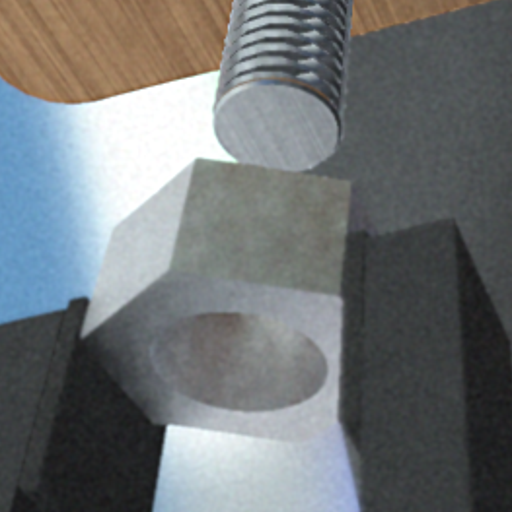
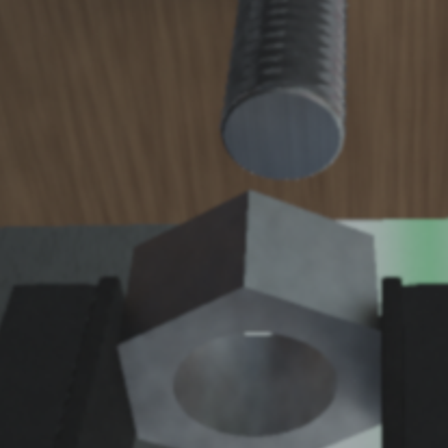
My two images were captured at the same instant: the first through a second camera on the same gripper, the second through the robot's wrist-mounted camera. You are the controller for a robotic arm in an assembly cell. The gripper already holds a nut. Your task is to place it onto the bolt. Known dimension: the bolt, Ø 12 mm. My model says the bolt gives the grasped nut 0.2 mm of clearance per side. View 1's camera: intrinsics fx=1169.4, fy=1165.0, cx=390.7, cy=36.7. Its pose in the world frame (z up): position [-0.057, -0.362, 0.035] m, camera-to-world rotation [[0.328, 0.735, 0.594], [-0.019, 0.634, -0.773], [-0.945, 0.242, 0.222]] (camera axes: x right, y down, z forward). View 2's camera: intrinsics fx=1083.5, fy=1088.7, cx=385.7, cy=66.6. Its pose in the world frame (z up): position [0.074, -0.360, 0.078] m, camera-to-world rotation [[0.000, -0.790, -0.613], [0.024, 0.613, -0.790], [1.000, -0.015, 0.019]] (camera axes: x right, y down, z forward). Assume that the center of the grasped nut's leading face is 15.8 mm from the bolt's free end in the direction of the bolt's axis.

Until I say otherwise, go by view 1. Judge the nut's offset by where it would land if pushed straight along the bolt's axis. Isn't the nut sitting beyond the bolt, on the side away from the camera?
No

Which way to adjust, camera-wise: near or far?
Far.

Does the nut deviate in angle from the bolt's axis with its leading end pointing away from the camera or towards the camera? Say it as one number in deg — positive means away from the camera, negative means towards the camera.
-3

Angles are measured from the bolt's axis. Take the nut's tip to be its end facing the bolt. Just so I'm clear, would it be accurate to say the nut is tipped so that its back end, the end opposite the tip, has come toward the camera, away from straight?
No

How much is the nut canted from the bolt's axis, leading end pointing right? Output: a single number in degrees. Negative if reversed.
1
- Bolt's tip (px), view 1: x=276, y=130
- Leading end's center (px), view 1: x=259, y=247
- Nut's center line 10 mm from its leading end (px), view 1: x=239, y=361
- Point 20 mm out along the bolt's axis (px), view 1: x=251, y=315
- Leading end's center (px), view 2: x=259, y=285
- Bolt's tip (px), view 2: x=282, y=137
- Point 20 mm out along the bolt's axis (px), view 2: x=269, y=305
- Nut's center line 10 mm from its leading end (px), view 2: x=256, y=384
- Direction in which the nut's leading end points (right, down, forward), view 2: [-0.07, -0.59, 0.80]
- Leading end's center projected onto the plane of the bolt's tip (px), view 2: x=270, y=157
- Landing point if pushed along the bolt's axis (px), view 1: x=278, y=107
